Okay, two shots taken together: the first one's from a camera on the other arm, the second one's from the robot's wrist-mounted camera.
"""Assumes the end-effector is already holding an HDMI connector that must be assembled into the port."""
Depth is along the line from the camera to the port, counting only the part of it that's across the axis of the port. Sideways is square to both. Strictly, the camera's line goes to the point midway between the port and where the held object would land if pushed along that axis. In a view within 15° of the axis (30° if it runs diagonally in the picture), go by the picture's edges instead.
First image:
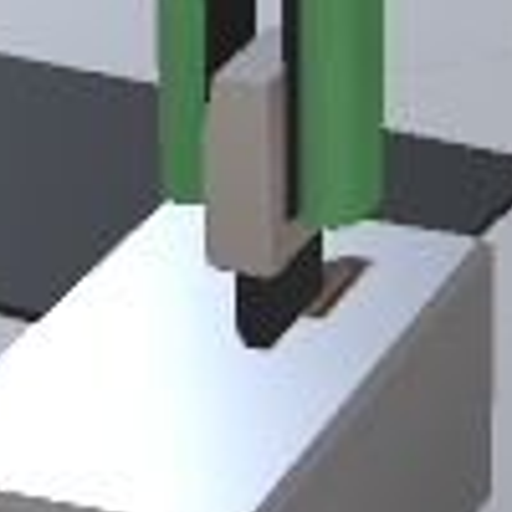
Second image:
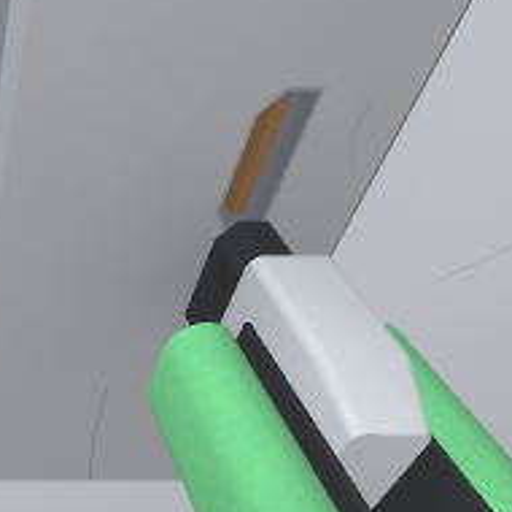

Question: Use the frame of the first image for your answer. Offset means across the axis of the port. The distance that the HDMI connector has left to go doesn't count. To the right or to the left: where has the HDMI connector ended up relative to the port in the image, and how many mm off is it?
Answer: To the left, 5.2 mm

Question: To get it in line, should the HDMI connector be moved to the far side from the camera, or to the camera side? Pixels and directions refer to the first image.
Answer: To the far side from the camera, 10.5 mm.

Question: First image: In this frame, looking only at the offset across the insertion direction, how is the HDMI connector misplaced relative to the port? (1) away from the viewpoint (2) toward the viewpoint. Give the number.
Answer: 2

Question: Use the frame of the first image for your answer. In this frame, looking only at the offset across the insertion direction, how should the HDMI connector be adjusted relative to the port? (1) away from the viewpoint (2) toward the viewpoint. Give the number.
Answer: 1
